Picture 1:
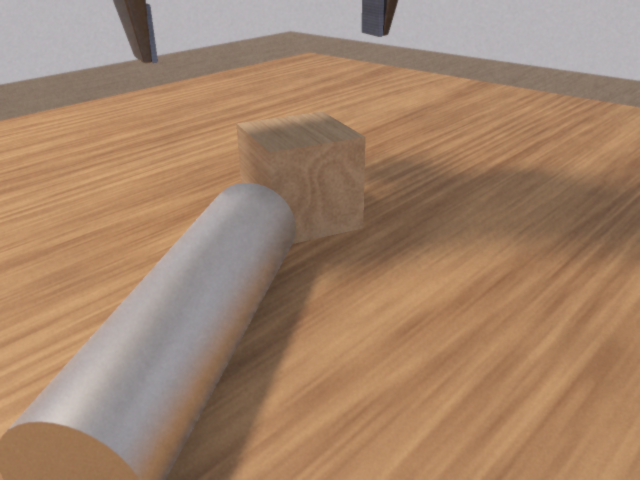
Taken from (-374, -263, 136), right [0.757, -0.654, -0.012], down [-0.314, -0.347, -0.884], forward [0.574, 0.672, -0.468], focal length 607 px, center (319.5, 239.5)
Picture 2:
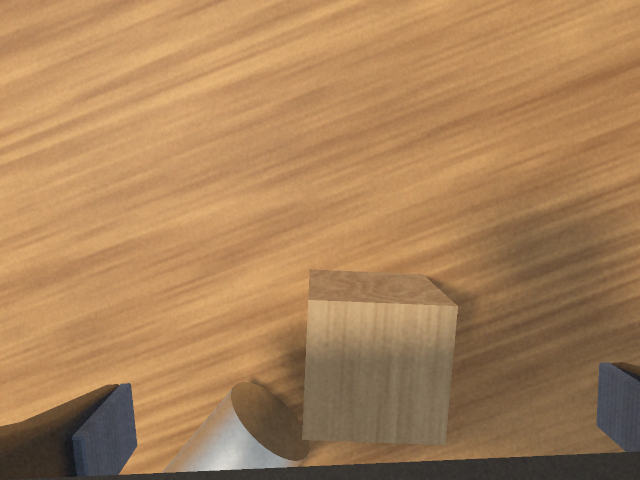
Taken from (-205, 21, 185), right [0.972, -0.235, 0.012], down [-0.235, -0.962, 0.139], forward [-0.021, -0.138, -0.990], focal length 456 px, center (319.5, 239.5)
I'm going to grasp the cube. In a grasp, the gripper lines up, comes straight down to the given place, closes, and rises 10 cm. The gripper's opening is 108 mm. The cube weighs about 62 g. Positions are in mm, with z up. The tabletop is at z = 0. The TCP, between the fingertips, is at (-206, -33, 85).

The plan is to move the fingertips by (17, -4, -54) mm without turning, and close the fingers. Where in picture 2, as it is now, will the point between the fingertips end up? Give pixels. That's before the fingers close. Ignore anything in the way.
(398, 327)

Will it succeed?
Yes
